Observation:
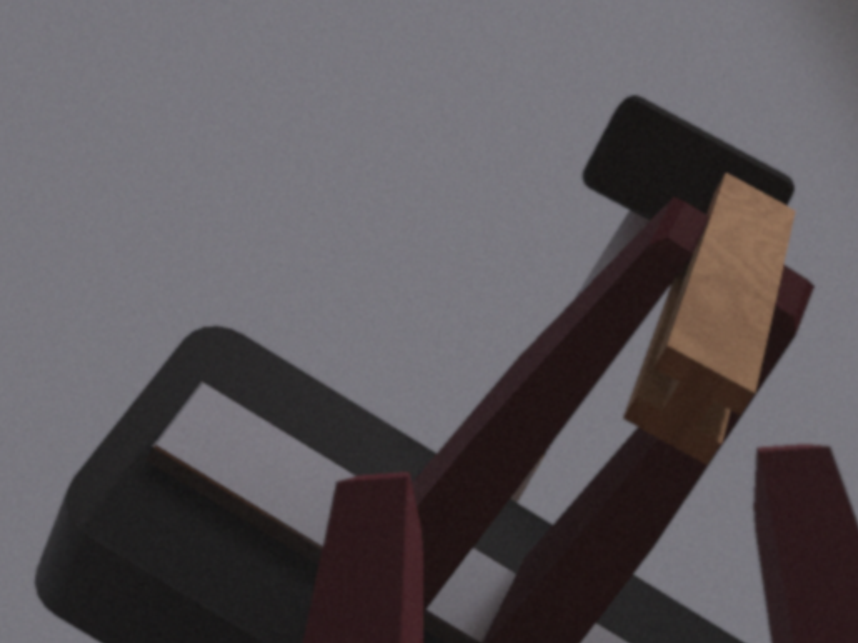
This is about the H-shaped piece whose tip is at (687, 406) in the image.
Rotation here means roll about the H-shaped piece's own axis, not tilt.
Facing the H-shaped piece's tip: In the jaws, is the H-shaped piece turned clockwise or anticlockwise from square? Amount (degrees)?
4° anticlockwise
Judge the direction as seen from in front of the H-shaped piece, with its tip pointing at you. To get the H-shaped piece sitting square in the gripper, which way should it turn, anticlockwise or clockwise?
Clockwise
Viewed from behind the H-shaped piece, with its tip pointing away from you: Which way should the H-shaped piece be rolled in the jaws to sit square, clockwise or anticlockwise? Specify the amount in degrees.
4° anticlockwise
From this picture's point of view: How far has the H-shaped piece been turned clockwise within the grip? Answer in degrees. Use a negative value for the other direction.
-4
